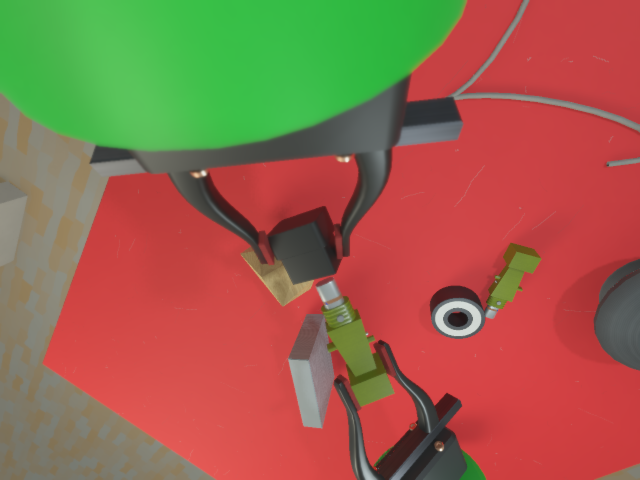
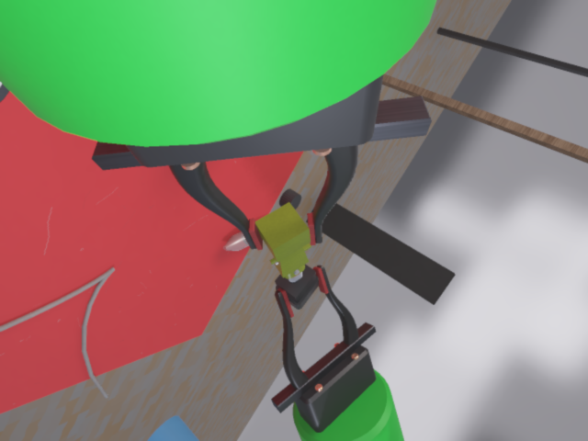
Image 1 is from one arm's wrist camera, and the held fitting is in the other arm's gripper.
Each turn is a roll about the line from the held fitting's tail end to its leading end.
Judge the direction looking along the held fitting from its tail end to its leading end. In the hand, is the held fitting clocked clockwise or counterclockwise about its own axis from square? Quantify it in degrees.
counterclockwise, 29°
